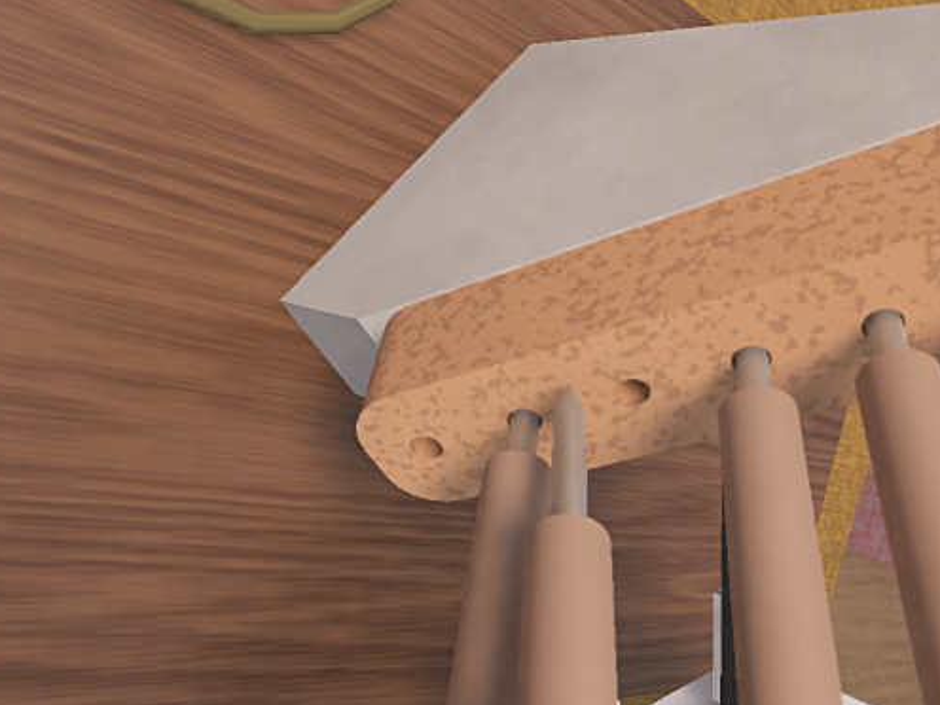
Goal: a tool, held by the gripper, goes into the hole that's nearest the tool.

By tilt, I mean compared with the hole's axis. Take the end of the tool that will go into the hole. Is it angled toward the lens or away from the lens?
Away from the lens

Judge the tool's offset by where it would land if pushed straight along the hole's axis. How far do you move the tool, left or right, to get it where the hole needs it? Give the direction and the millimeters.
11.6 mm right

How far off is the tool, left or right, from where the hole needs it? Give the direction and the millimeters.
11.6 mm left

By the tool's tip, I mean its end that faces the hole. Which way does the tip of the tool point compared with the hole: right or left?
Left

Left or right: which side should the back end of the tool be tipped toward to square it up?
Left

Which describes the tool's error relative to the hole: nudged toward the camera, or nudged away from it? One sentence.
It's nudged toward the camera.

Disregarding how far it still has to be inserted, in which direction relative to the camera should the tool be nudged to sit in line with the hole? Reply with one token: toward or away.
away
